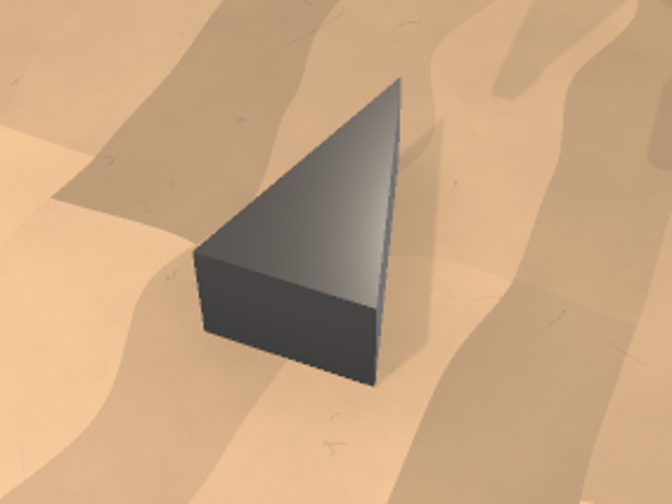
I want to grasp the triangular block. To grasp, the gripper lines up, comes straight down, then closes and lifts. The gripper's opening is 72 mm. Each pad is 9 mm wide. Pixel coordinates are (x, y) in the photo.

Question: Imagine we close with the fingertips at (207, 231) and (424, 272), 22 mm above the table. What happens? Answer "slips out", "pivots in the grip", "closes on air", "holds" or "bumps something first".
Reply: holds
